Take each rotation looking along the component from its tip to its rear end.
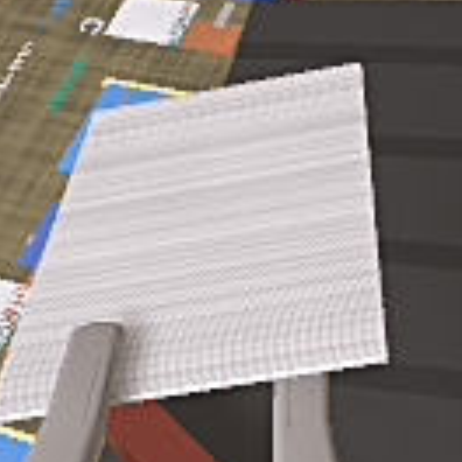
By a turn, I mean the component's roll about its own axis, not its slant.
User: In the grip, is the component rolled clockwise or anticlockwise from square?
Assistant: clockwise
